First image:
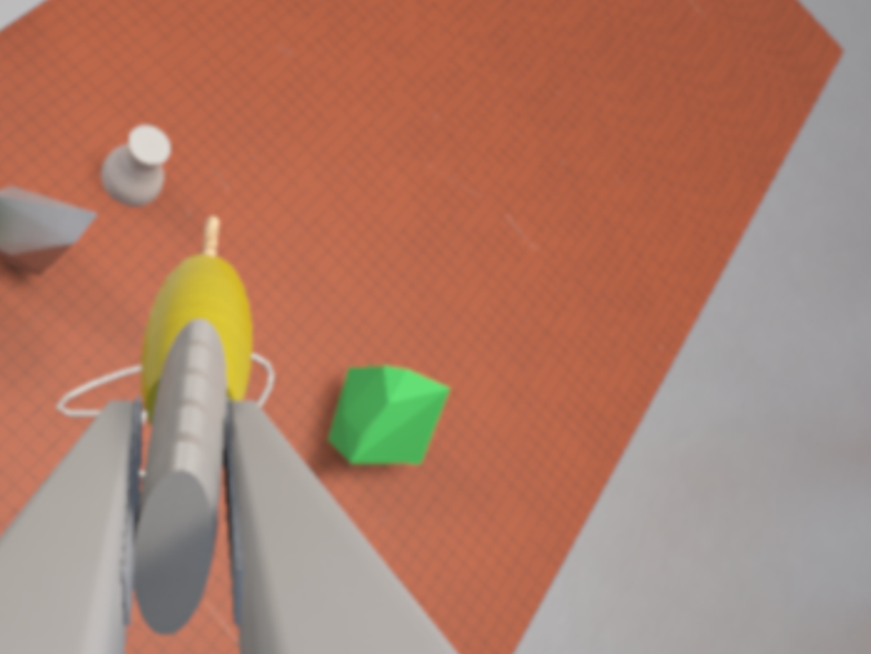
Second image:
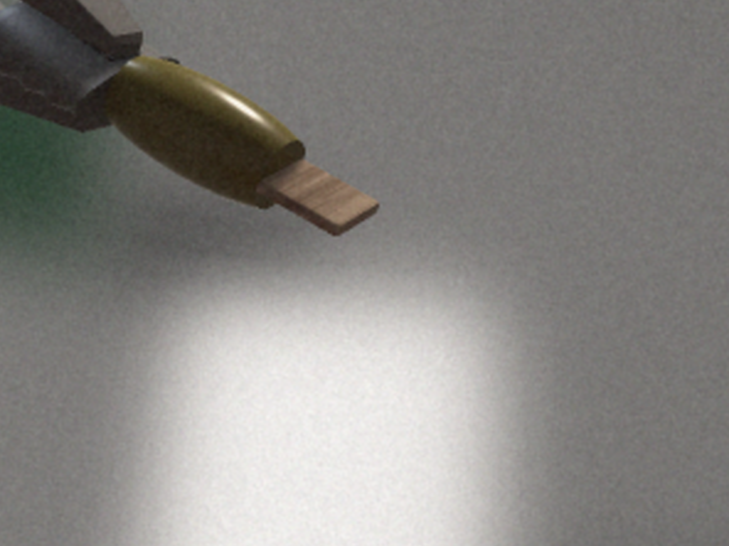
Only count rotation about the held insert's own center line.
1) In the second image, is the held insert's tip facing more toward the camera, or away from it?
toward
